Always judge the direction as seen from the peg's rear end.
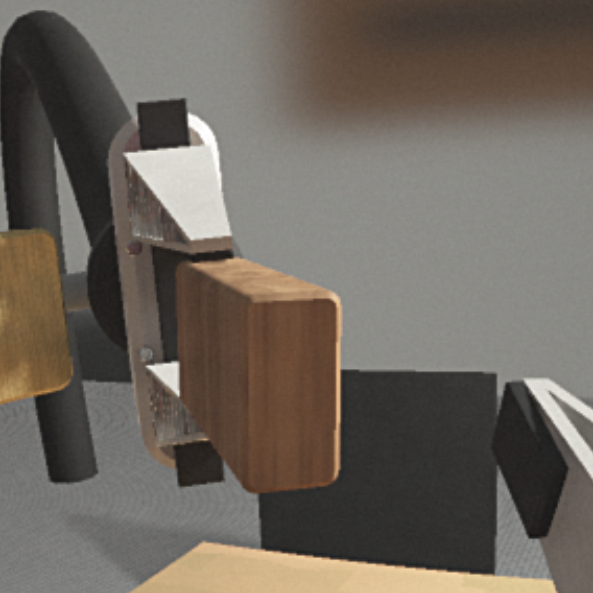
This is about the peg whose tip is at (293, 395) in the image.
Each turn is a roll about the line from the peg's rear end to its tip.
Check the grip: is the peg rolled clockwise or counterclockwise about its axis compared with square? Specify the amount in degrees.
counterclockwise, 4°
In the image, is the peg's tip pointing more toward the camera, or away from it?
toward
